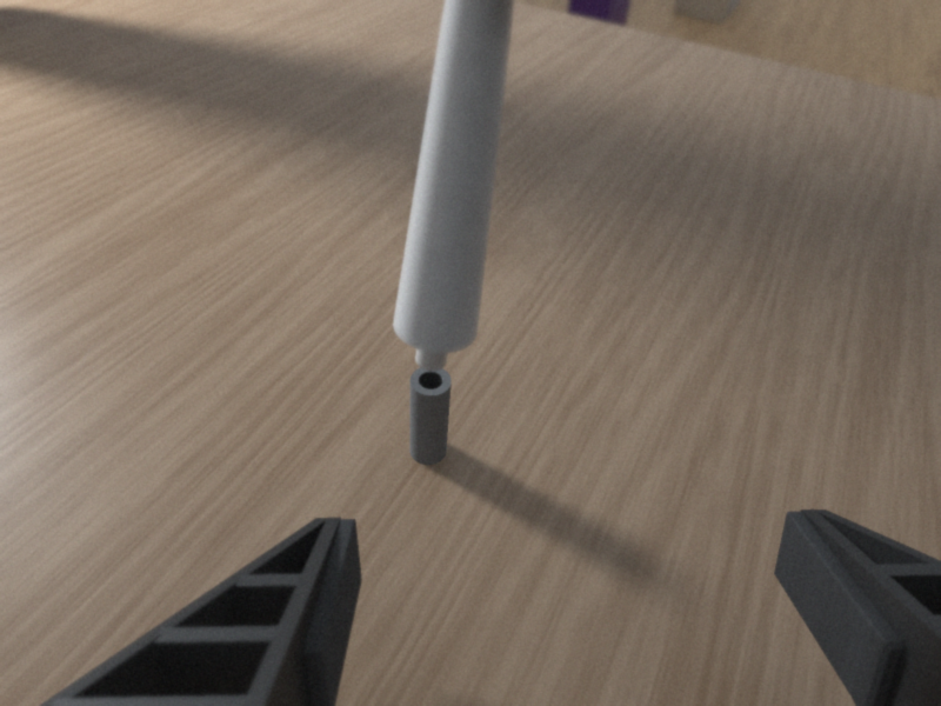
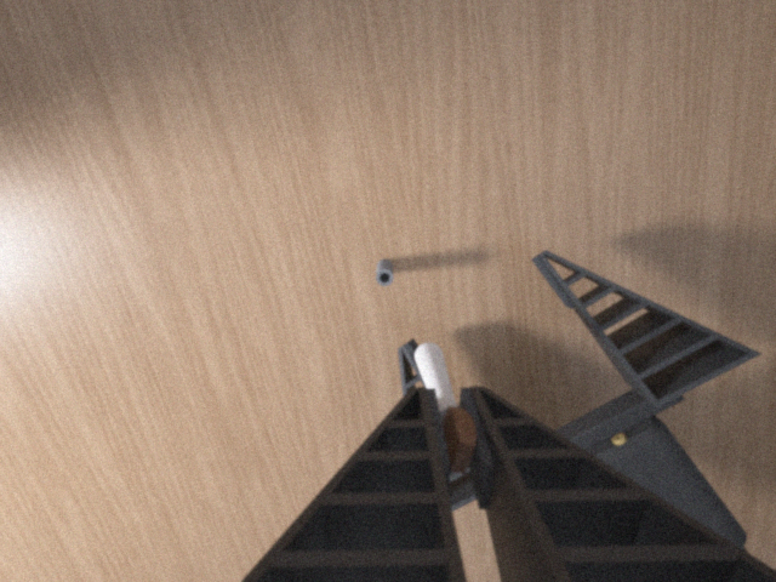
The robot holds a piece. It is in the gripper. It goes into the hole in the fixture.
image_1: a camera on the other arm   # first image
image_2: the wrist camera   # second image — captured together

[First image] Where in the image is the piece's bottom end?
(431, 361)
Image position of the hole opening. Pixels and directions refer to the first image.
(430, 380)
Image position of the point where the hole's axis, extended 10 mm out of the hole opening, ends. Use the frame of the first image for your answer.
(432, 338)
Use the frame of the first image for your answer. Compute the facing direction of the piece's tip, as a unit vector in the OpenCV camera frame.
[-0.14, 0.77, 0.62]
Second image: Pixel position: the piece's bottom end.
(427, 350)
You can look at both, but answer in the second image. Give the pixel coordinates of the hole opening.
(384, 277)
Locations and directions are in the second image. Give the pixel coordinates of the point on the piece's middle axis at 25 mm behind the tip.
(436, 379)
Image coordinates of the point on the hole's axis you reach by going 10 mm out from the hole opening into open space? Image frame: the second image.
(384, 284)
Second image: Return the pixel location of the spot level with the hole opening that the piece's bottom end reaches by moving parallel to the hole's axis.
(420, 320)
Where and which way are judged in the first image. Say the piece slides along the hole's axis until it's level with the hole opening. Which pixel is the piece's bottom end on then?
(426, 498)
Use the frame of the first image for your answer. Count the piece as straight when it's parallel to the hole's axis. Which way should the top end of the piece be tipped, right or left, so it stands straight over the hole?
It should be tipped left.
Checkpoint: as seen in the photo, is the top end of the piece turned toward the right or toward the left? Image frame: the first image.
right
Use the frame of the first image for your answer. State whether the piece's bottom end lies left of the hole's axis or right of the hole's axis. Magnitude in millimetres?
0.1 mm left
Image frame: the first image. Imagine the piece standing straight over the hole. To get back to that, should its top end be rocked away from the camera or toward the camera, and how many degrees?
Toward the camera, 5 degrees.
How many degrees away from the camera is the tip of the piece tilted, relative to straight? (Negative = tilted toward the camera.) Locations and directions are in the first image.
-5°
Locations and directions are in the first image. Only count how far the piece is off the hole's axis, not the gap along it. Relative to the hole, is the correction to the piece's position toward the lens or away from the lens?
Away from the lens
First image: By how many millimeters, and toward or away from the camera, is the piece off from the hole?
24.2 mm toward the camera.
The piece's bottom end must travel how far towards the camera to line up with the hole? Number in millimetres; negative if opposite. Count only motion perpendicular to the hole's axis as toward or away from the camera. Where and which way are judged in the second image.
20.8
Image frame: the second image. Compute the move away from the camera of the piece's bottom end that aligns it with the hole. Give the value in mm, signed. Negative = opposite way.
-20.8
